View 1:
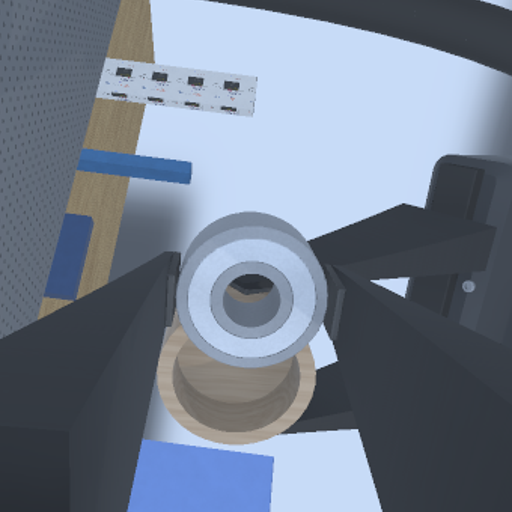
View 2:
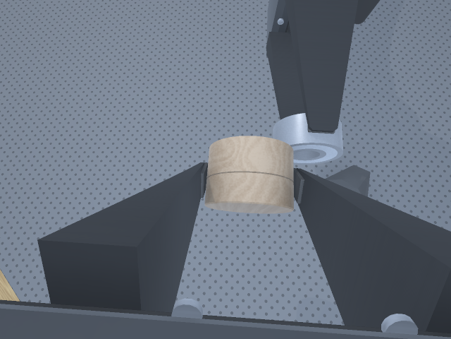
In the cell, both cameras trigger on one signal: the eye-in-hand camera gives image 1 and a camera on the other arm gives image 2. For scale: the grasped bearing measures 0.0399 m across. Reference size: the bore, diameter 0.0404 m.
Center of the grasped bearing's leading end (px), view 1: [248, 278]
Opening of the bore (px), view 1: [236, 378]
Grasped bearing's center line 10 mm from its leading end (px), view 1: [250, 290]
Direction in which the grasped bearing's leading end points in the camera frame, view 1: [0.03, -0.34, 0.94]
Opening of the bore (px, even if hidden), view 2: [250, 152]
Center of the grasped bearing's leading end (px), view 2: [306, 155]
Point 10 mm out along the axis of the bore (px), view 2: [251, 136]
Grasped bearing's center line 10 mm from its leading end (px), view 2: [306, 139]
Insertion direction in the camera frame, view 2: [-0.06, 0.96, -0.26]
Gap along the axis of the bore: 0.1 mm
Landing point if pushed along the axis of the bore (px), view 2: [306, 155]
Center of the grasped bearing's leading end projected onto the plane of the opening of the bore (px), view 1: [248, 278]
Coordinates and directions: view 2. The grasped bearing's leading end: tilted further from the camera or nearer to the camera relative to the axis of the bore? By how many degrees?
0.0 degrees
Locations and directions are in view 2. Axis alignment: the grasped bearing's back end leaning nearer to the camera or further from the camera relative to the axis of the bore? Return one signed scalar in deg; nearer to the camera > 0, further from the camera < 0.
0.0
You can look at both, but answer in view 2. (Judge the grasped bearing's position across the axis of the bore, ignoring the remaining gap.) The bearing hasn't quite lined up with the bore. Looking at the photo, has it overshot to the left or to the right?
It has overshot to the right.
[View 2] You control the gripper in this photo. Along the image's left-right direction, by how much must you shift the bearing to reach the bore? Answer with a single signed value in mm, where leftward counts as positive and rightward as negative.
+33.0 mm
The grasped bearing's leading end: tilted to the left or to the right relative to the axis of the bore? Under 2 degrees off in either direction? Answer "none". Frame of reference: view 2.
none
